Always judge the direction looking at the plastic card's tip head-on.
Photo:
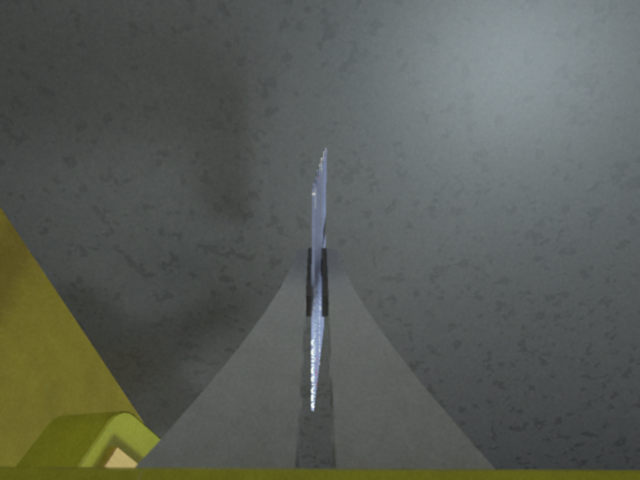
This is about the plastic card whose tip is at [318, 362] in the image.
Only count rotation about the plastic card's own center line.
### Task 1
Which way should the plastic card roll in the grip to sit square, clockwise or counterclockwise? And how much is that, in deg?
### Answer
5° clockwise
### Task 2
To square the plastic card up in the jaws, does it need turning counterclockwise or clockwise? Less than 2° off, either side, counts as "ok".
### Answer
clockwise
